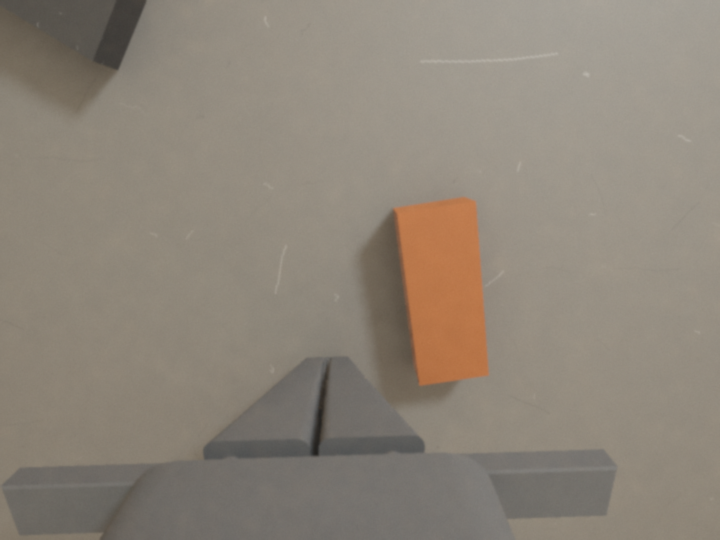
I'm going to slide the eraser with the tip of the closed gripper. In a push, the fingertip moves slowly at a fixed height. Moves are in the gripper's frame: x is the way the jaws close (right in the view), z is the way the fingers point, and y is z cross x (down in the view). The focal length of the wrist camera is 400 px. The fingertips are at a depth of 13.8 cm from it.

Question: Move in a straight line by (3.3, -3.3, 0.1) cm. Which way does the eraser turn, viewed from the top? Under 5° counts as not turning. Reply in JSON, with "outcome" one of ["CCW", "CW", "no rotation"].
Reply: {"outcome": "CW"}
